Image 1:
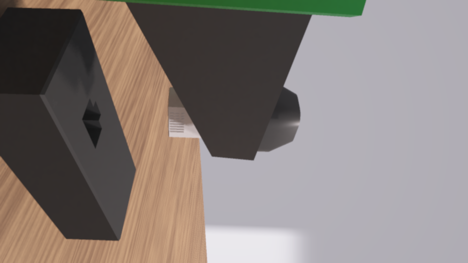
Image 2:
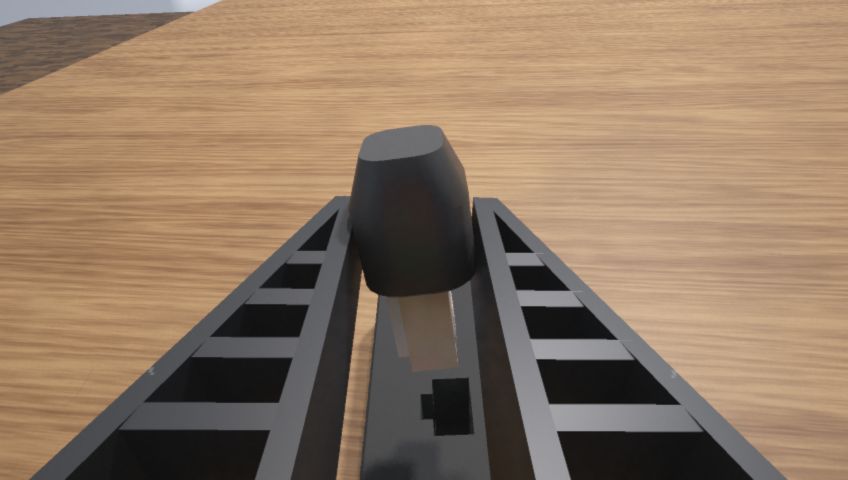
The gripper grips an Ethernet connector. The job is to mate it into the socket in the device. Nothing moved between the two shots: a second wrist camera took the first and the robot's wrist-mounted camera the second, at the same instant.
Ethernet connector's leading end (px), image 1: (168, 112)
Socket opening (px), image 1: (92, 124)
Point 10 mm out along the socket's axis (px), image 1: (131, 125)
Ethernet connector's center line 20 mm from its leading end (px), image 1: (246, 115)
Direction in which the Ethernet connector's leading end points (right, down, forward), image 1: [-0.99, -0.04, -0.11]
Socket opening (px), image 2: (452, 405)
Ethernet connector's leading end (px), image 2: (435, 343)
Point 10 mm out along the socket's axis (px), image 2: (450, 369)
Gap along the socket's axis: 19.6 mm
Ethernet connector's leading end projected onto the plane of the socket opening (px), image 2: (440, 420)
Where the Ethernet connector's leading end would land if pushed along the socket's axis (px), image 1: (91, 110)
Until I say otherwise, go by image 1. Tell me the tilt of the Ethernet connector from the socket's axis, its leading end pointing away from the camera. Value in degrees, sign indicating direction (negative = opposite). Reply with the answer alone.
-8
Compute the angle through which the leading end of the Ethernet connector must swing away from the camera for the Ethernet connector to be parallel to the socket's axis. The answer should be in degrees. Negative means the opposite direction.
8
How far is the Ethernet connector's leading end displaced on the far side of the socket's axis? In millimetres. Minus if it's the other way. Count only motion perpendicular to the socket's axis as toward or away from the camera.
-0.8
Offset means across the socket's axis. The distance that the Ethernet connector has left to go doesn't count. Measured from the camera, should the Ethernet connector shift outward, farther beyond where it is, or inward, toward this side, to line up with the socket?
Outward
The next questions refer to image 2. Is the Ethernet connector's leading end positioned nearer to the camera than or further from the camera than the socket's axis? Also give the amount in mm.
2.9 mm nearer
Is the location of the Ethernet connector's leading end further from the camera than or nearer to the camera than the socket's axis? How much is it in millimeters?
2.9 mm nearer
